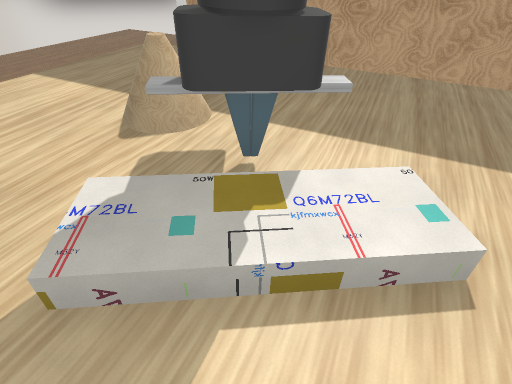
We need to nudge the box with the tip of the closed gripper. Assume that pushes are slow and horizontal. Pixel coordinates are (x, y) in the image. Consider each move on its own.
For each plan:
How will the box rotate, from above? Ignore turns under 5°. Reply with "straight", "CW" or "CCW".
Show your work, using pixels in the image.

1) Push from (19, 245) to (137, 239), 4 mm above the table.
Center of mass: (262, 224)
The line of the push goes through the center of mass.
That leaves almost no lever to turn it.
Answer: straight

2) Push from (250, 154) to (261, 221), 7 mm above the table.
Center of mass: (262, 224)
The line of the push goes through the center of mass.
That leaves almost no lever to turn it.
Answer: straight

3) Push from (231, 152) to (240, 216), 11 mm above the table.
Center of mass: (262, 224)
Looking along the push, its line passes 11 mm right of the center of mass.
Pushing on the right turns it counterclockwise.
Answer: CCW

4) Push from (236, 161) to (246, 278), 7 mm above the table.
Center of mass: (262, 224)
Looking along the push, its line passes 11 mm right of the center of mass.
Pushing on the right turns it counterclockwise.
Answer: CCW

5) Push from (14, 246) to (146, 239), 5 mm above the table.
Center of mass: (262, 224)
Looking along the push, its line passes 1 mm right of the center of mass.
That leaves almost no lever to turn it.
Answer: straight

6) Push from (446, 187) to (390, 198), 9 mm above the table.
Center of mass: (262, 224)
Looking along the push, its line passes 1 mm right of the center of mass.
That leaves almost no lever to turn it.
Answer: straight
